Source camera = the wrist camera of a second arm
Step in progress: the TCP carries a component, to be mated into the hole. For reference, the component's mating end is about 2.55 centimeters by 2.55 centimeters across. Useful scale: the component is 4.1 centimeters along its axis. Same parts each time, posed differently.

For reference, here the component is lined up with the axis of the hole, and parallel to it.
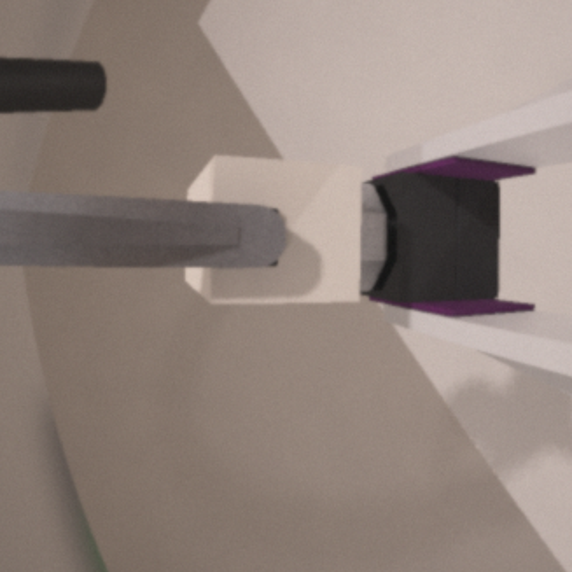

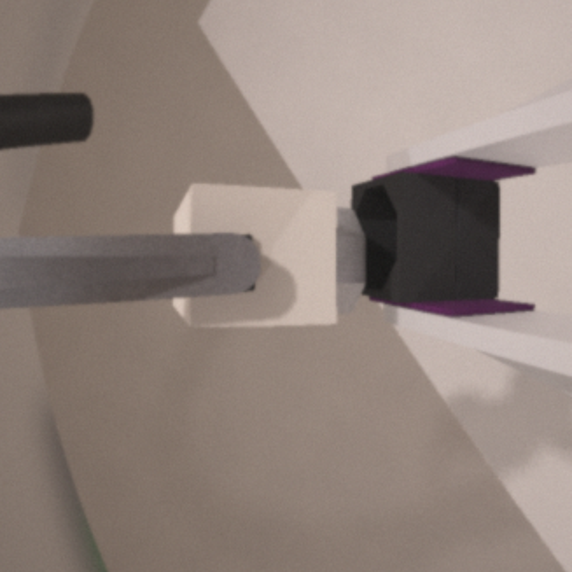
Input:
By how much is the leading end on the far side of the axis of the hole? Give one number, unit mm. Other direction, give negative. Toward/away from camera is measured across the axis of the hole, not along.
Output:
3.8
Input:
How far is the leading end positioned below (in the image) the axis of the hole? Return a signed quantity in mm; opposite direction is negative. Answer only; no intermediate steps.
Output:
5.9
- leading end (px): (346, 261)
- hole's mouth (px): (373, 238)
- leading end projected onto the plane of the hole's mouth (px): (366, 261)
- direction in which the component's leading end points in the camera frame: [0.90, 0.03, 0.44]

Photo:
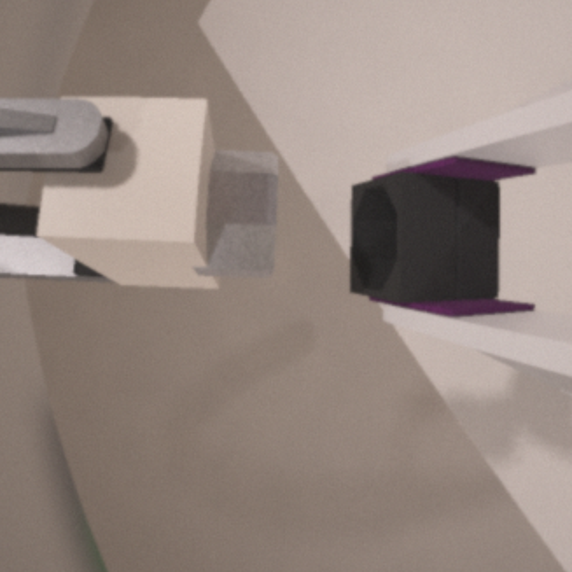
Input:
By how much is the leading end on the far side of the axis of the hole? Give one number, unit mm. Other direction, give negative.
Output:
-6.4
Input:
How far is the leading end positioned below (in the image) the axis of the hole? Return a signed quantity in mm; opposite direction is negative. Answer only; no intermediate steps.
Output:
-4.2
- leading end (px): (274, 216)
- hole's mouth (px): (373, 238)
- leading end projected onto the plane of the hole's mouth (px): (384, 220)
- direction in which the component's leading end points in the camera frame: [0.97, 0.04, 0.24]

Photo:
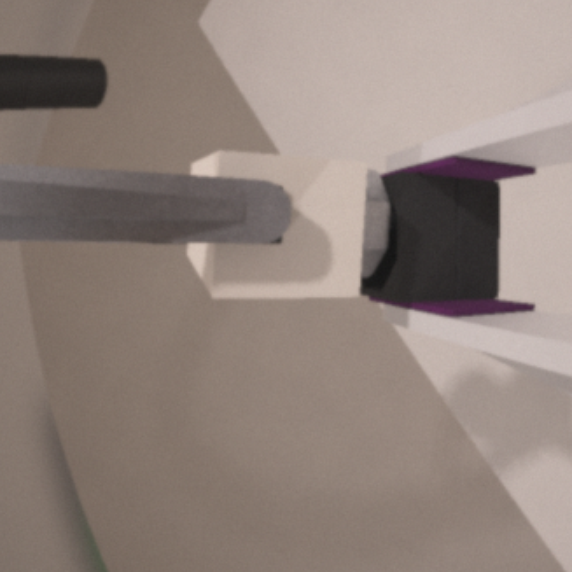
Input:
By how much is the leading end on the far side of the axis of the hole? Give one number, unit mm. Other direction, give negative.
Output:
0.0
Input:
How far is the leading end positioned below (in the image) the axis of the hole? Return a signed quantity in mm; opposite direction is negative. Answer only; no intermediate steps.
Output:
-3.9
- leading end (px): (367, 222)
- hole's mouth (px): (373, 238)
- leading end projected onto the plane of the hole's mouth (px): (373, 222)
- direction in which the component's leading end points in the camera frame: [0.90, 0.03, 0.44]
